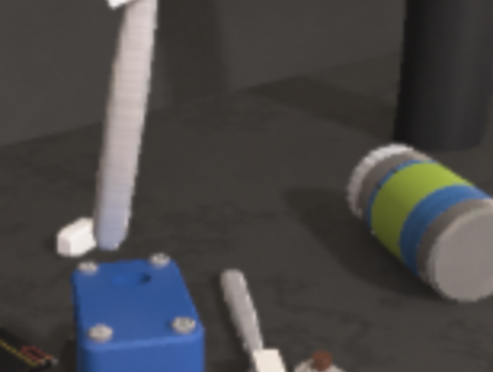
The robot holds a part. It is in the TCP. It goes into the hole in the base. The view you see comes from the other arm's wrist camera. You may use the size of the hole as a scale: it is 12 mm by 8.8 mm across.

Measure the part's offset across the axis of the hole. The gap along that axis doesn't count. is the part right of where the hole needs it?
no

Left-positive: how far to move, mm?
-6.7 mm

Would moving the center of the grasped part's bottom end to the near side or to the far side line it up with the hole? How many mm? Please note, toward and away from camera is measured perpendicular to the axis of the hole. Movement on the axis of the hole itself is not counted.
Can't tell exactly from this view: probably between 5.0 mm to the near side and 5.0 mm to the far side. I'd look again from closer, or from another side.

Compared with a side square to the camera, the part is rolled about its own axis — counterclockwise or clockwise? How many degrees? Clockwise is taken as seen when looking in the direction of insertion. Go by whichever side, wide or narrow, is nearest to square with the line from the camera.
Hard to tell from this view: probably between 11 deg clockwise and 33 deg counterclockwise. I'd look again from closer, or from another side.

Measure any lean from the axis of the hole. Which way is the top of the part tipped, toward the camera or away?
toward

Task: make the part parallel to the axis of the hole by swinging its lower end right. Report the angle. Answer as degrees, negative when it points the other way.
10

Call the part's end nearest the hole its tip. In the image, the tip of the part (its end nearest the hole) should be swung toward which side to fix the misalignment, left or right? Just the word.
right

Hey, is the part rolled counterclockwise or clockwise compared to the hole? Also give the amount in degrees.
Hard to tell from this view: somewhere between 33 deg clockwise and 10 deg counterclockwise. I'd look again from closer, or from another side.

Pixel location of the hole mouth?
[131, 279]

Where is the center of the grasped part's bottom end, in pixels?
[106, 245]

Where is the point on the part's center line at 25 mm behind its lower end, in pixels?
[118, 163]

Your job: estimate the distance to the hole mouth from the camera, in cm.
25.9 cm

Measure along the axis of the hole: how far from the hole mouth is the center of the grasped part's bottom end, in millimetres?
11.1 mm

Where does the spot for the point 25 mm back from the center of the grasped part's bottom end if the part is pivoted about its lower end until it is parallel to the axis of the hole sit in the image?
[101, 158]

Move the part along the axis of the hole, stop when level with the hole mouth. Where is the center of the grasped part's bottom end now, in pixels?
[108, 281]

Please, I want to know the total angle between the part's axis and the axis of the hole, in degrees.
13
